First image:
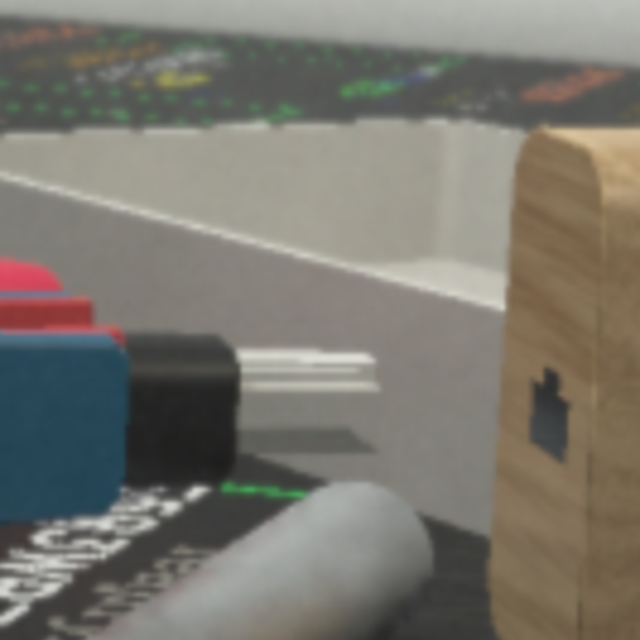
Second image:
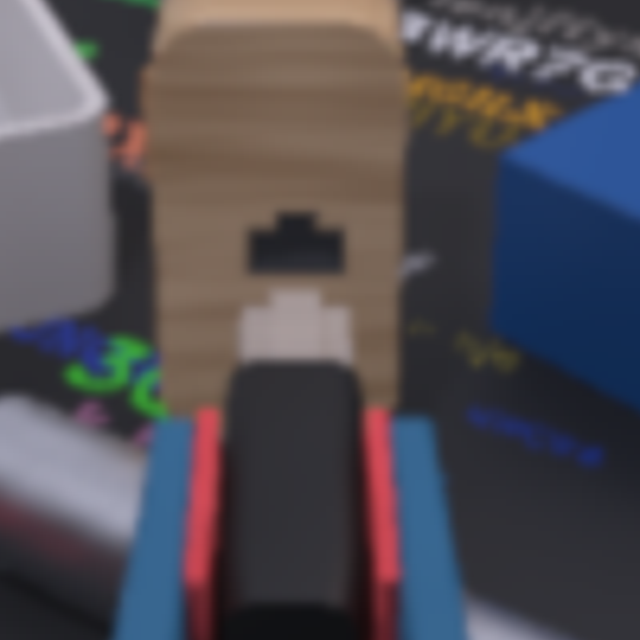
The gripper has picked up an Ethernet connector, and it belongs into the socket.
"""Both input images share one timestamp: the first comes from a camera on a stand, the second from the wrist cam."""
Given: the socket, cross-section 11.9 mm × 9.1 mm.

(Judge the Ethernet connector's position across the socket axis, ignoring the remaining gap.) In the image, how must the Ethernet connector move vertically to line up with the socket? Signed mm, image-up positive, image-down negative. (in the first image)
-2 mm
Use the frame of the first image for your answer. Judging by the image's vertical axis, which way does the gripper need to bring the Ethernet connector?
Down
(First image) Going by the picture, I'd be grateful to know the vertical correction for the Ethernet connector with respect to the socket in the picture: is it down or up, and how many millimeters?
Down, 2 mm
